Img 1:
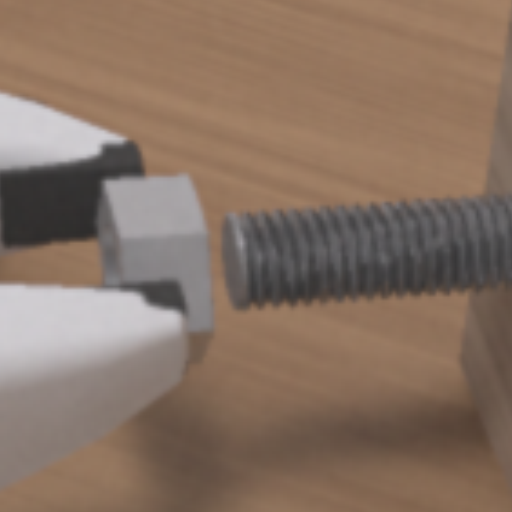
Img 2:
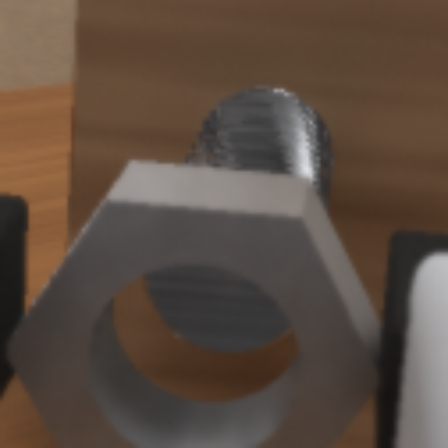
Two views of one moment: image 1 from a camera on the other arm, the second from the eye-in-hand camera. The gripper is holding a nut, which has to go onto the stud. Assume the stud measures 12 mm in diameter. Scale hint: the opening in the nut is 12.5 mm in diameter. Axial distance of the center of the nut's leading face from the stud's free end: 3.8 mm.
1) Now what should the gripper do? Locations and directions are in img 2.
Move the nut 1.5 mm toward the viewer. Then push it straight on.
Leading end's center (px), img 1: (197,270)
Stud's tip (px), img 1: (230,262)
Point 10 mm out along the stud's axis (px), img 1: (146,268)
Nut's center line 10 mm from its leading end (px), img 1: (113,276)
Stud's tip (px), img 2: (229,275)
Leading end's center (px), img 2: (211,311)
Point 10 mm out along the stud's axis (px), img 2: (214,322)
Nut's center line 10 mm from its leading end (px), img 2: (195,364)
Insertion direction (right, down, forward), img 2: [-0.07, -0.29, 0.95]
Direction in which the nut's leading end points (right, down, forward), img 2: [-0.07, -0.29, 0.95]
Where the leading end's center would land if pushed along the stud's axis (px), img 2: (216,294)
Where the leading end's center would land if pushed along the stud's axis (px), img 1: (228,268)
